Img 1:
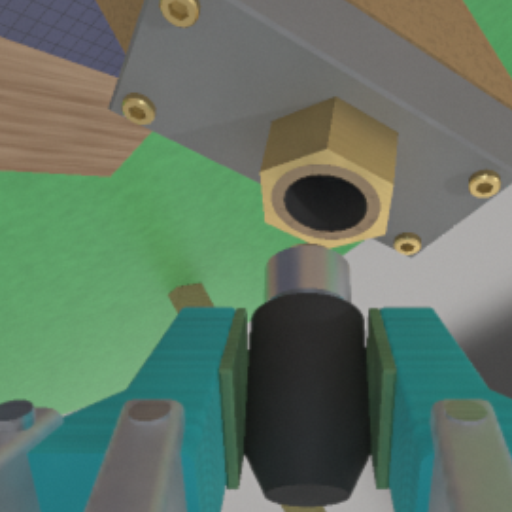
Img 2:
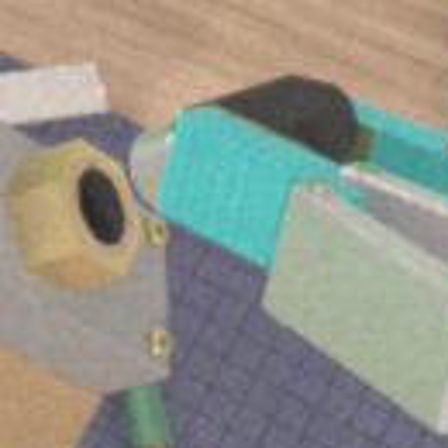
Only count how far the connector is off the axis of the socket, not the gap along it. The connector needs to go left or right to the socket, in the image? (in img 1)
Right

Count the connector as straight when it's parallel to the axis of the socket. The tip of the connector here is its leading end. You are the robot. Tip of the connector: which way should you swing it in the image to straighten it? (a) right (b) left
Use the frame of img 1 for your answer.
a

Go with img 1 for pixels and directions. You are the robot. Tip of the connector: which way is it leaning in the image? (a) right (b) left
b

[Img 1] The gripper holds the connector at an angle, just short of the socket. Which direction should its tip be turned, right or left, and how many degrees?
Right, 7.6 degrees

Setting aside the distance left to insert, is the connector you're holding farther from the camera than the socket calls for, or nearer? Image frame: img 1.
Farther

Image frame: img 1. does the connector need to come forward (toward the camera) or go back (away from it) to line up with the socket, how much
forward, 3.7 mm
